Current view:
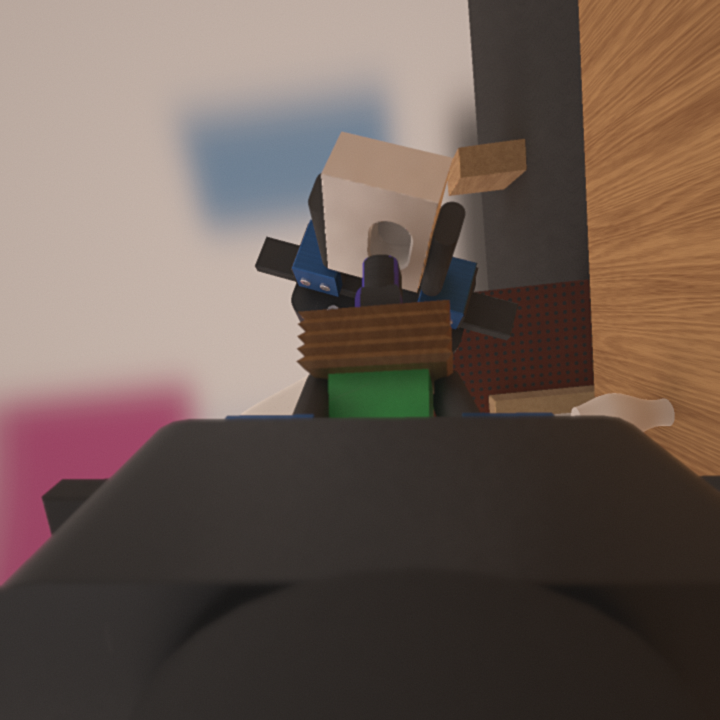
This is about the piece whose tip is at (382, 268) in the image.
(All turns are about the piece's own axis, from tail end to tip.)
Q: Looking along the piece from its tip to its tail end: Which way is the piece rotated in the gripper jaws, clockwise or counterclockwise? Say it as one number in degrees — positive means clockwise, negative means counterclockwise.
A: +9
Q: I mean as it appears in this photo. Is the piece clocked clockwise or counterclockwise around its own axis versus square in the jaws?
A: Counterclockwise
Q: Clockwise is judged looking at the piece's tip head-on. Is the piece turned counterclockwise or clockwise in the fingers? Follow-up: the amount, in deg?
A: 9° clockwise
